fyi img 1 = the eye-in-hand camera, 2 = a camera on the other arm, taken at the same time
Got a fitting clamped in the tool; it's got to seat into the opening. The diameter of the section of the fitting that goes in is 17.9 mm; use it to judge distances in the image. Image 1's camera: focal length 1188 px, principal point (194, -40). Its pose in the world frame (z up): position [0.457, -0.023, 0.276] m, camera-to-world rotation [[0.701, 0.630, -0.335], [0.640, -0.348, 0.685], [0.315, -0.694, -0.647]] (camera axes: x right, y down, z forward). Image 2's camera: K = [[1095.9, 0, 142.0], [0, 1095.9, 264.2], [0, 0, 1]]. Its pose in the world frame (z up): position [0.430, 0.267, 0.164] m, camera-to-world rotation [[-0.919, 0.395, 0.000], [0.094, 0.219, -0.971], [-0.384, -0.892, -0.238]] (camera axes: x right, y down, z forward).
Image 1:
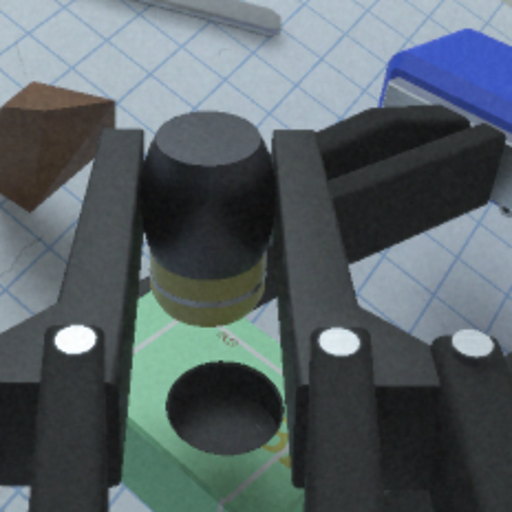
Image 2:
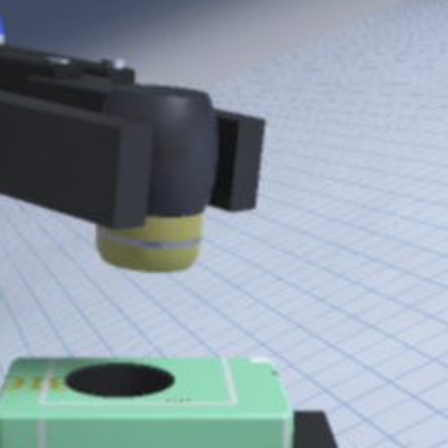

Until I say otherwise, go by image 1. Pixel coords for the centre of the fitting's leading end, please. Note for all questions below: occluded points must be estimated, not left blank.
(207, 293)
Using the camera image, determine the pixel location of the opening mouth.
(225, 406)
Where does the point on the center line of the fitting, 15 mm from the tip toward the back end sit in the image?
(207, 213)
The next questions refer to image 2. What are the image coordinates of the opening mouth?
(119, 379)
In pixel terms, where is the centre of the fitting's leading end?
(146, 259)
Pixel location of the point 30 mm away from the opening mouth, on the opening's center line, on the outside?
(118, 207)
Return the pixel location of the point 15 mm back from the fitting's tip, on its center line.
(154, 171)
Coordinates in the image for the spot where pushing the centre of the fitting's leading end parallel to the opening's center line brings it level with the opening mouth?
(146, 379)
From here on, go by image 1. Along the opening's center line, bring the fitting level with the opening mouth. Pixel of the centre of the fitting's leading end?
(204, 390)
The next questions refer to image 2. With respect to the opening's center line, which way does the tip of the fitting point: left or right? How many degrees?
Left, 5°
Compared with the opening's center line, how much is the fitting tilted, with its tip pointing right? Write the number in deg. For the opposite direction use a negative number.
-5
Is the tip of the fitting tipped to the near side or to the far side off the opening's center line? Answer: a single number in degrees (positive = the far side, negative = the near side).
3
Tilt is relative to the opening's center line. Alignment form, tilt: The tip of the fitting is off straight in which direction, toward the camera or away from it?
The tip is off straight by 3° away from the camera.
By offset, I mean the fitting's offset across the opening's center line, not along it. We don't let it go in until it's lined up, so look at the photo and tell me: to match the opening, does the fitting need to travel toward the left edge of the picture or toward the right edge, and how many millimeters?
Toward the left edge, 5 mm
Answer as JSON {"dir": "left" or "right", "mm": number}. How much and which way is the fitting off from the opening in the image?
{"dir": "right", "mm": 5}
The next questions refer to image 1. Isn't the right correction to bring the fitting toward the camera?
Yes
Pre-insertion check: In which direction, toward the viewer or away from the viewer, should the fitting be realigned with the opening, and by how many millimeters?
Toward the viewer, 3 mm
